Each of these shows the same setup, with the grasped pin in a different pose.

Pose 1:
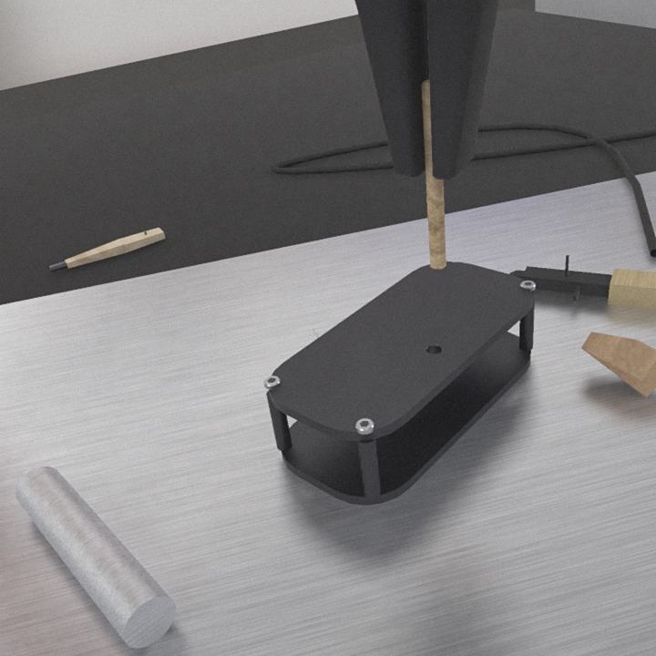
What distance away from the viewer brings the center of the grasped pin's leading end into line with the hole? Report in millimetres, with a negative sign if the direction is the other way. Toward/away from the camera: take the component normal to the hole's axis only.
0.9
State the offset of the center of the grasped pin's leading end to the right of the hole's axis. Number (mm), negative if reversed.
2.3
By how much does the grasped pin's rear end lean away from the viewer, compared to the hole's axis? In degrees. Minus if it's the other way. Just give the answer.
0
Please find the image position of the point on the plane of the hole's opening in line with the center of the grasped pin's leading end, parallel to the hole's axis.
[441, 350]
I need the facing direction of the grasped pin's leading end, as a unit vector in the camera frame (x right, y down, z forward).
[0.12, 0.84, 0.53]

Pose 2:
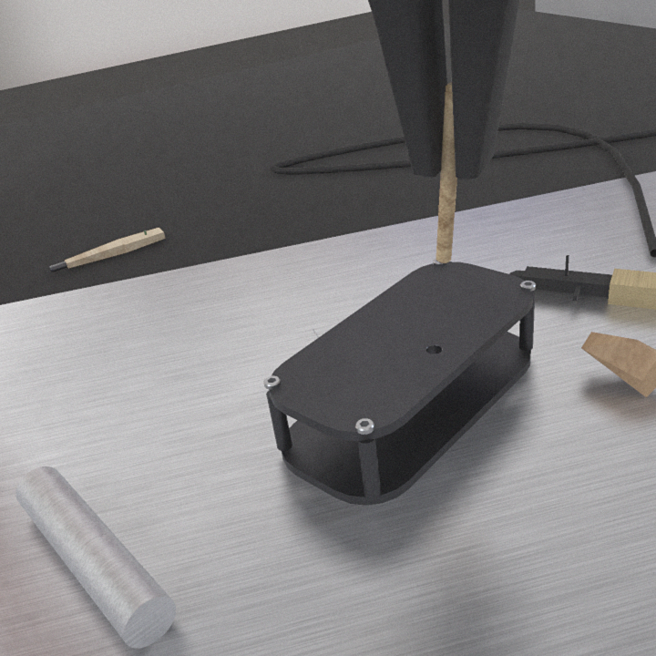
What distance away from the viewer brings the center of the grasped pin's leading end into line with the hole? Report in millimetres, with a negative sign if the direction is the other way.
-7.2
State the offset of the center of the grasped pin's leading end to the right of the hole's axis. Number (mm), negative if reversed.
4.0
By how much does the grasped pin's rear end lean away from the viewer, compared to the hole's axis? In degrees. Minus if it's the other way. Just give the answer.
-4
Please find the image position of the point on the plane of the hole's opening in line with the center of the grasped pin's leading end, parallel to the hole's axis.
[446, 336]
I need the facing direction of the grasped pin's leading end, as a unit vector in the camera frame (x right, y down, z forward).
[0.04, 0.80, 0.59]

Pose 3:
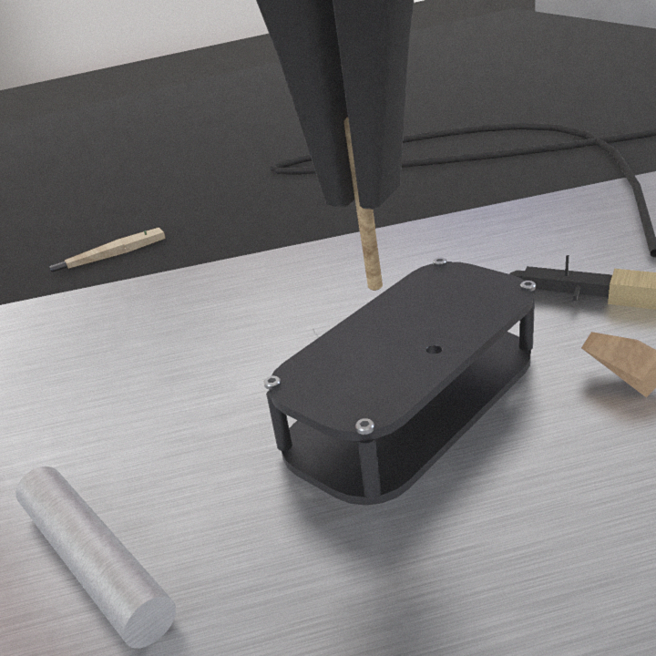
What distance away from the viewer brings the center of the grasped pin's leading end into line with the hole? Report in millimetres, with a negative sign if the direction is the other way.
-5.1
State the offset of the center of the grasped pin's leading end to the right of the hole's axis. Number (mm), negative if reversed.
-16.6
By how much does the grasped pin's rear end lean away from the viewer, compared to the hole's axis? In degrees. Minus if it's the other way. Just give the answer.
-1
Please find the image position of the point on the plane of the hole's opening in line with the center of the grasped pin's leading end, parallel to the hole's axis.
[380, 343]
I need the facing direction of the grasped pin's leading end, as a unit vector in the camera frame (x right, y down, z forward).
[0.15, 0.83, 0.54]

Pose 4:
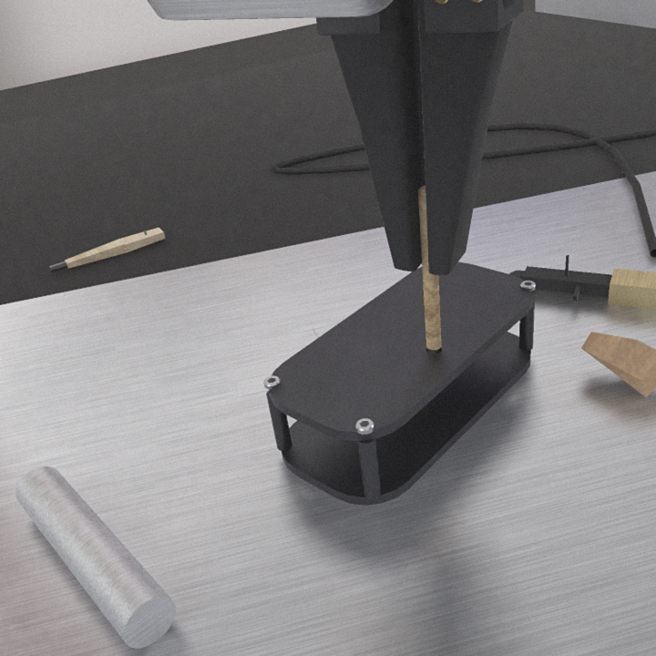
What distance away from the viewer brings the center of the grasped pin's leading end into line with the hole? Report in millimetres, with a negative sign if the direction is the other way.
0.0
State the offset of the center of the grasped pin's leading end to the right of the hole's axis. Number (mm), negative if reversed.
0.0
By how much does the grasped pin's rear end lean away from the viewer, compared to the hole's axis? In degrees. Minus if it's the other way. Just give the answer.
0
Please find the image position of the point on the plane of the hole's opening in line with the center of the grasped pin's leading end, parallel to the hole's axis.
[434, 349]
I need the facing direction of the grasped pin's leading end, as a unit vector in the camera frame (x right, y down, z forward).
[0.12, 0.84, 0.53]

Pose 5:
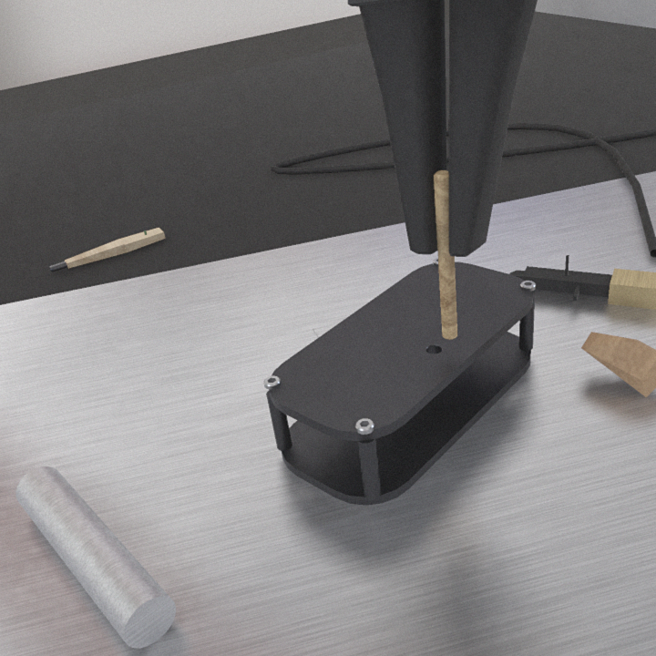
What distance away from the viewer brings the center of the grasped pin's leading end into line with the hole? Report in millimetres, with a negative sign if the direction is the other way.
1.8
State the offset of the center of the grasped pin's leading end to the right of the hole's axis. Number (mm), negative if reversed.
5.0
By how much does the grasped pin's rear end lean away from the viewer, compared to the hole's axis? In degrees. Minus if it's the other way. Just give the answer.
-1
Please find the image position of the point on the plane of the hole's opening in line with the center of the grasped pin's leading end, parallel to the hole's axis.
[450, 351]
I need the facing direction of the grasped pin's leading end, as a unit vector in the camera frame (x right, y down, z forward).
[0.13, 0.83, 0.54]

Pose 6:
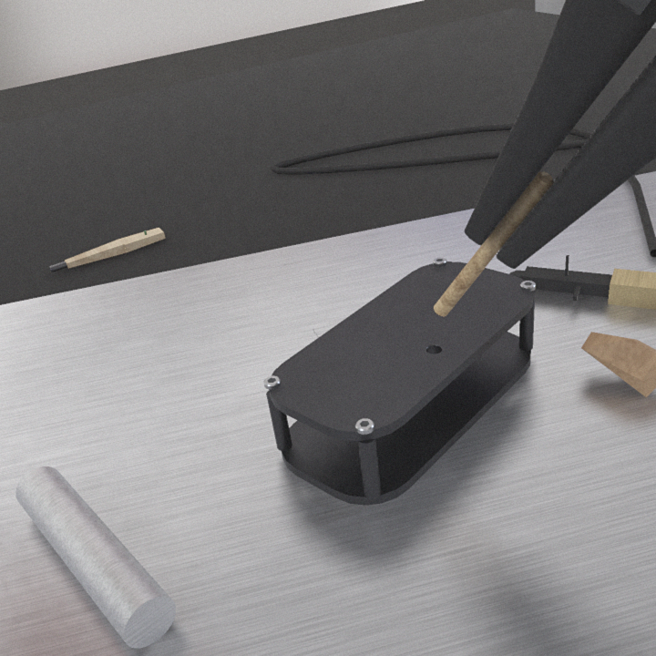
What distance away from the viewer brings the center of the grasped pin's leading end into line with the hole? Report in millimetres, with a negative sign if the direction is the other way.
3.8
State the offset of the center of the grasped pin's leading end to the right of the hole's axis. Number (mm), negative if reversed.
2.1
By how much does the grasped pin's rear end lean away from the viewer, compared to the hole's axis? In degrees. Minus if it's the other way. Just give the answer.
-13
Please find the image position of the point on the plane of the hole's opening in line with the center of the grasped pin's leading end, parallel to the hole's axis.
[441, 356]
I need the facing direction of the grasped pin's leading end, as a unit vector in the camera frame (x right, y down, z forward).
[-0.40, 0.62, 0.68]

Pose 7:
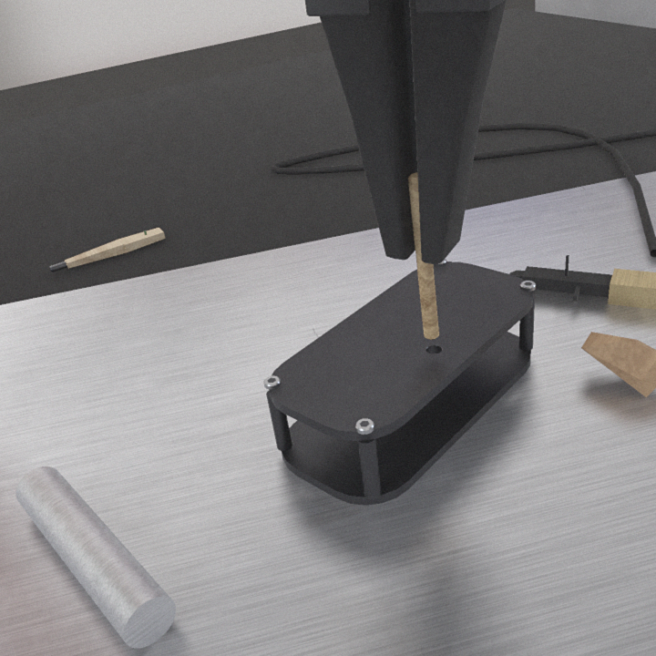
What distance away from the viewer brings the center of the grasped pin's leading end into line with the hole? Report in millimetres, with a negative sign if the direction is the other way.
1.3
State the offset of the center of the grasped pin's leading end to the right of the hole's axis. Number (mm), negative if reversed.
-0.6
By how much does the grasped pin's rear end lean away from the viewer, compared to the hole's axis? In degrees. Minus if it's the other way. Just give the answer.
-2
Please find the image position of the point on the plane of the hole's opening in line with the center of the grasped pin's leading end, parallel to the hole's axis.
[432, 351]
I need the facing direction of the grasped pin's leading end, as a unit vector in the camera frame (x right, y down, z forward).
[0.16, 0.82, 0.55]

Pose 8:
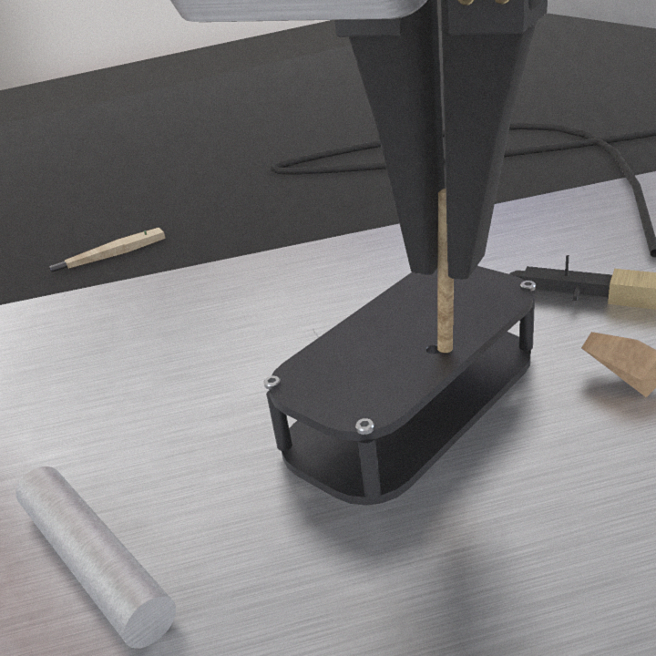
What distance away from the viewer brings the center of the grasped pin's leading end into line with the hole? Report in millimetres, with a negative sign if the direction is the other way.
1.0
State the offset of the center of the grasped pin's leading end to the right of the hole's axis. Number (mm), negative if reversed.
3.3
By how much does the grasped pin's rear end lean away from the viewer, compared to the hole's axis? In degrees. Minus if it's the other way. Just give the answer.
-1
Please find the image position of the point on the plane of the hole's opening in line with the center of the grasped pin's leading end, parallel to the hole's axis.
[445, 350]
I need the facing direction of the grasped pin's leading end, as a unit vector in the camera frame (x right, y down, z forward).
[0.08, 0.83, 0.55]
